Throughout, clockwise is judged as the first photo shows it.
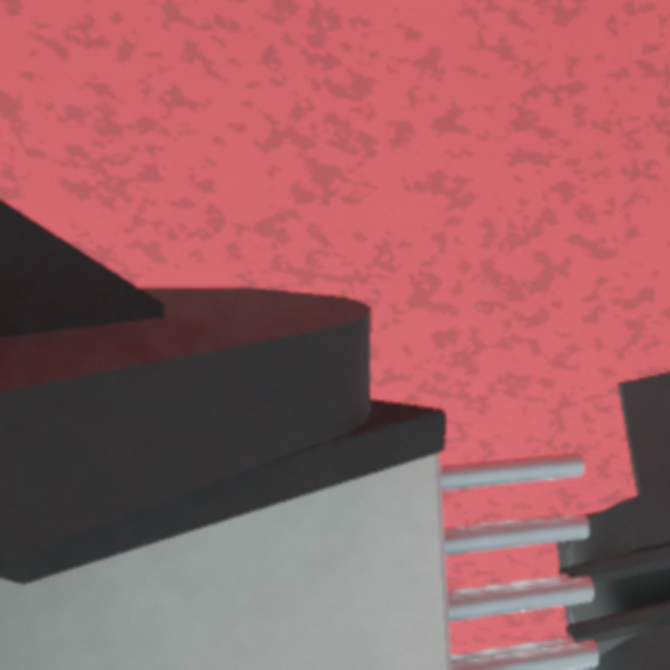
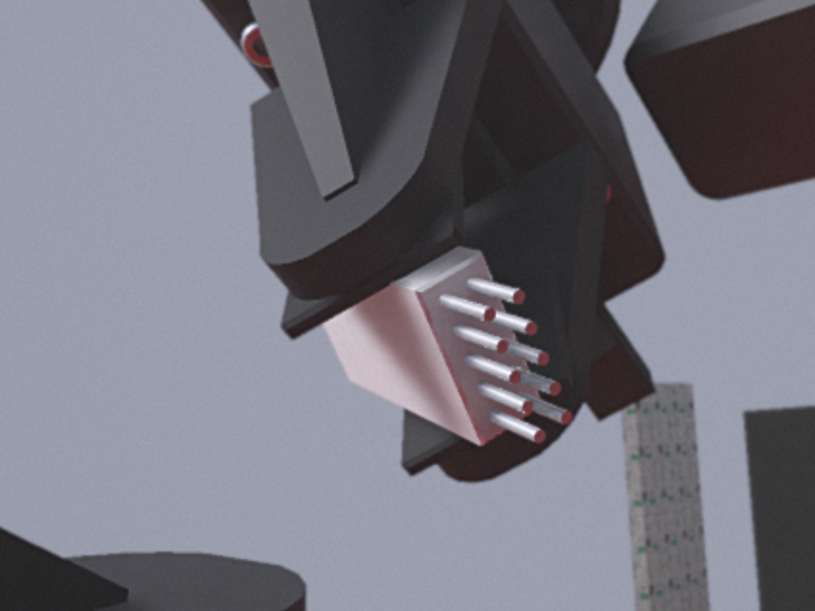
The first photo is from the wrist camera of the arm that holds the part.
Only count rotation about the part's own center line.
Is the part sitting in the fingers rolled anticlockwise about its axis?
yes
